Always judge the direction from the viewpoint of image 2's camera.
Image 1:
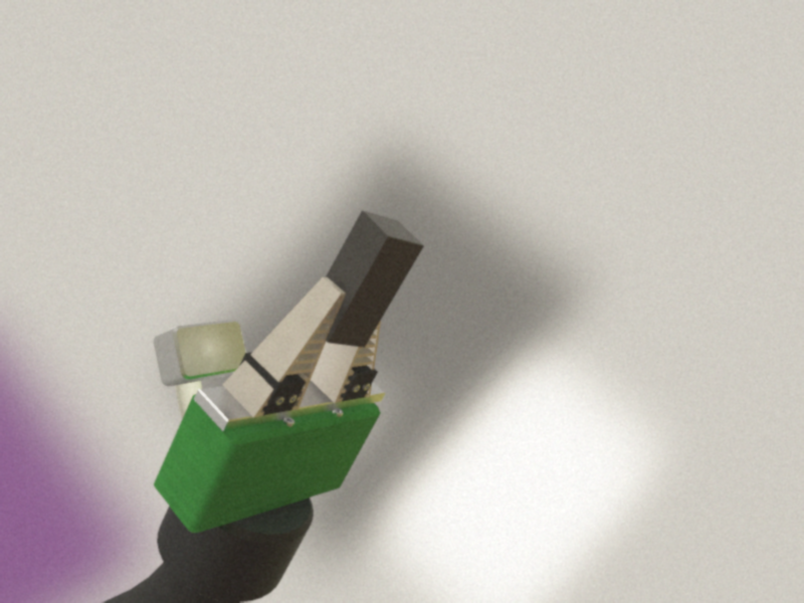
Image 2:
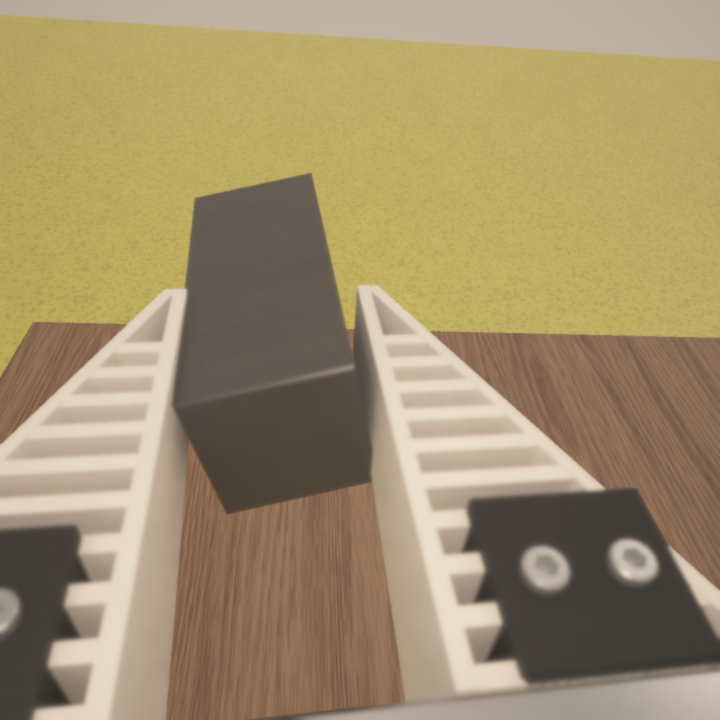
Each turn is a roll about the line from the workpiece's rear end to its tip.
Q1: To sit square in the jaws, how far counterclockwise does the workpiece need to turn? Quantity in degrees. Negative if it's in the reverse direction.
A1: -12
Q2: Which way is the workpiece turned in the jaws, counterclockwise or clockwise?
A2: counterclockwise
